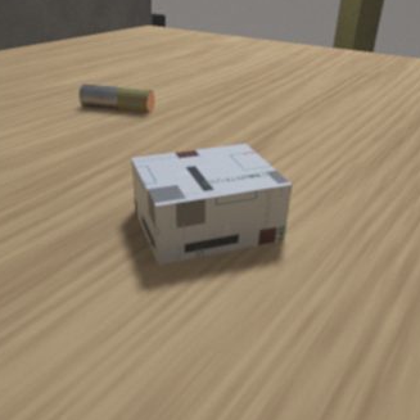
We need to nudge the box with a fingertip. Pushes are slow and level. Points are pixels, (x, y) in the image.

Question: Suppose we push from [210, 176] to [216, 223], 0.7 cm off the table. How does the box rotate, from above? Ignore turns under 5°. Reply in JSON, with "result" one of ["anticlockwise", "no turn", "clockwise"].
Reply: {"result": "clockwise"}
